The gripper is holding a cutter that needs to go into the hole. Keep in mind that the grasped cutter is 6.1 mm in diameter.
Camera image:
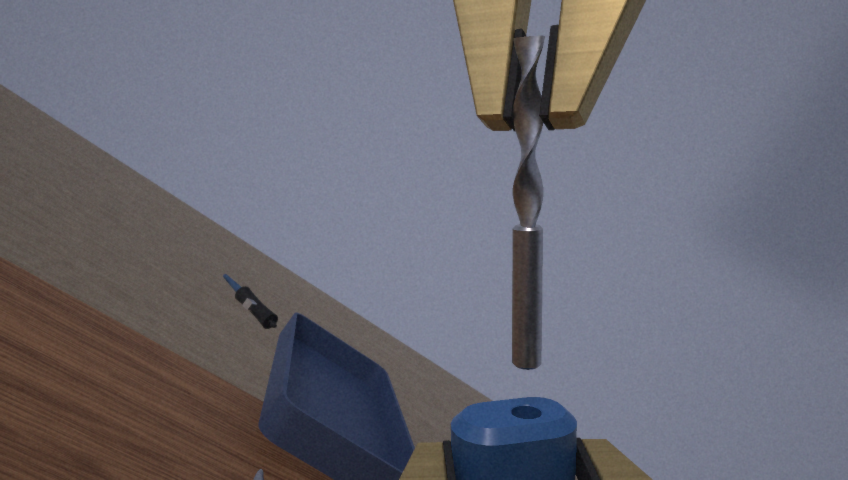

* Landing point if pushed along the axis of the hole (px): [526, 411]
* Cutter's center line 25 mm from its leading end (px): [527, 248]
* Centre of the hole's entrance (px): [526, 411]
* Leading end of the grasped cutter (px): [526, 365]
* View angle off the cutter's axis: 68 deg
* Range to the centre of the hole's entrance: 13.2 cm
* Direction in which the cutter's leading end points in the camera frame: [0.03, 0.98, 0.17]
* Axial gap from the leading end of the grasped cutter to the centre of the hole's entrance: 10.4 mm
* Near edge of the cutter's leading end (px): [526, 369]
